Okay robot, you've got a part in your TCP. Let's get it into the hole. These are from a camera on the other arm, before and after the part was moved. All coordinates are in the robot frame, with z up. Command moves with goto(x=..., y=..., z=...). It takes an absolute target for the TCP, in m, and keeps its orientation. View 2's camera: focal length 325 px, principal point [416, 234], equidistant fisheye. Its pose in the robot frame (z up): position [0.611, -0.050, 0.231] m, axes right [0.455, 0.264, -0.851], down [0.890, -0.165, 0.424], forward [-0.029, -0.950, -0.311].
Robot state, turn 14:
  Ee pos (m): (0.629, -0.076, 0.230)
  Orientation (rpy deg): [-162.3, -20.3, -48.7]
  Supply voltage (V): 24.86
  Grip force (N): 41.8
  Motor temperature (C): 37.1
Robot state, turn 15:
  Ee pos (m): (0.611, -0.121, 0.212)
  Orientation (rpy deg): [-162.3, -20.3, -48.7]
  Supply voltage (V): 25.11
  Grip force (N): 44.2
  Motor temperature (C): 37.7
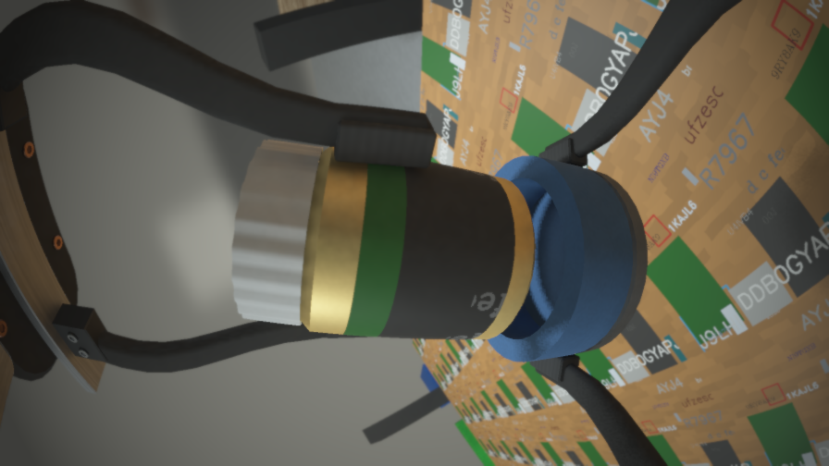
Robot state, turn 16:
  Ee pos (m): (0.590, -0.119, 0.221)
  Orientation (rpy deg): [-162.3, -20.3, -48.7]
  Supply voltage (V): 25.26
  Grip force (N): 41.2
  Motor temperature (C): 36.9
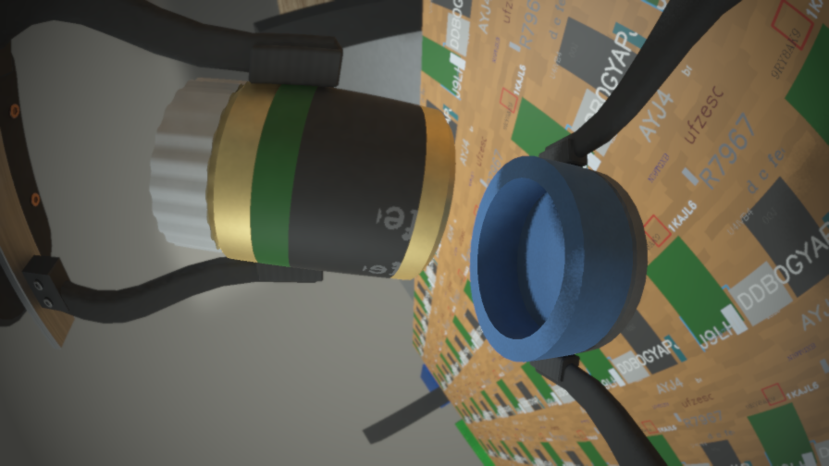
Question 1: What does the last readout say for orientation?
[-162.3, -20.3, -48.7]
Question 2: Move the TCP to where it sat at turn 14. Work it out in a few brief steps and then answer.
Now at (0.590, -0.119, 0.221)
Move by (0.039, 0.043, 0.009)
x: 0.590 + 0.039 = 0.629
y: -0.119 + 0.043 = -0.076
z: 0.221 + 0.009 = 0.230
=> goto(x=0.629, y=-0.076, z=0.230)
